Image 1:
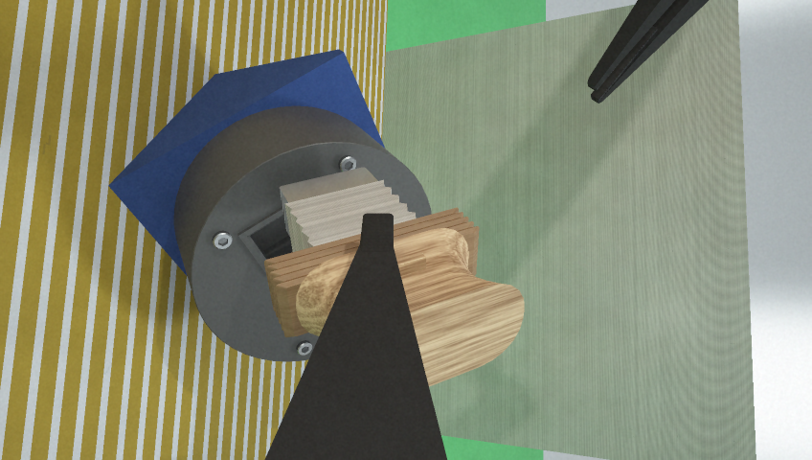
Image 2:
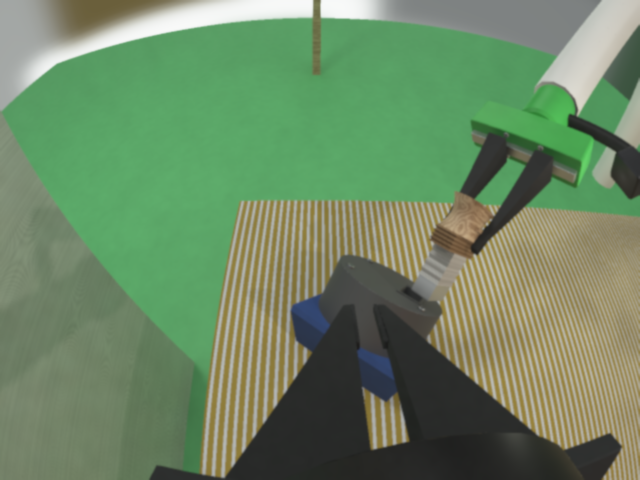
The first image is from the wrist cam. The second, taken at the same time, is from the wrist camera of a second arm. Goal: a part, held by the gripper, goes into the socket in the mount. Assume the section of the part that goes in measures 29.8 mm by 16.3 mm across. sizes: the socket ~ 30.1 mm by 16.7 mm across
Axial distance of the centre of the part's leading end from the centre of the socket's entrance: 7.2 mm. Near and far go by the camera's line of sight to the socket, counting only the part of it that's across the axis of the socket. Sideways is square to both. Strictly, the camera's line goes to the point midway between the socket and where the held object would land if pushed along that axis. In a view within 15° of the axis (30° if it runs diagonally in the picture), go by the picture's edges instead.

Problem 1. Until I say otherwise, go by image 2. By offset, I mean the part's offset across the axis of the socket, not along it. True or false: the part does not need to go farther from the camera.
False
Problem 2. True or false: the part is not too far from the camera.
True
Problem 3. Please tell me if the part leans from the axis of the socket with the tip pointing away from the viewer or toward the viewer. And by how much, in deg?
toward, 2 degrees
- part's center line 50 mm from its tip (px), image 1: (384, 278)
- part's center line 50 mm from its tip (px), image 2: (458, 237)
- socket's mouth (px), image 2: (413, 293)
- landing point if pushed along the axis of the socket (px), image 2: (422, 303)
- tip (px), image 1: (324, 196)
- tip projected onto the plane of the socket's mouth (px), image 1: (317, 188)
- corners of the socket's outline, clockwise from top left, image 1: (250, 237), (325, 191), (343, 225), (273, 269)
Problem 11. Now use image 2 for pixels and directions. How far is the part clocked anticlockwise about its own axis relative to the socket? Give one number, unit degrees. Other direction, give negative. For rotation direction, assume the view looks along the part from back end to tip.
-19
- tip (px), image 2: (427, 295)
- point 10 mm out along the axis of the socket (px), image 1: (308, 244)
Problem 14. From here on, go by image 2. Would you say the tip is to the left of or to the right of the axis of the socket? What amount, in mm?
right, 10.7 mm
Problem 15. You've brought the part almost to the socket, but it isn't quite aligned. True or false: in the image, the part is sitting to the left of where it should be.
False
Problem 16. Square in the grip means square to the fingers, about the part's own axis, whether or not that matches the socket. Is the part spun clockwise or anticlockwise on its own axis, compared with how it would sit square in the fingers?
anticlockwise
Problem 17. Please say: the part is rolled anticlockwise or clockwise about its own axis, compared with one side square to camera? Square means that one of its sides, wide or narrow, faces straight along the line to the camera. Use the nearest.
clockwise
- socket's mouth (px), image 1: (299, 231)
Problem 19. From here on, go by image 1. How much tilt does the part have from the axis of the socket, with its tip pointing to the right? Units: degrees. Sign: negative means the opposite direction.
2
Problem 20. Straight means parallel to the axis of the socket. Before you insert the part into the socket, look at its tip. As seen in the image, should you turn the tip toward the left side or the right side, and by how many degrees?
The left side, 2 degrees
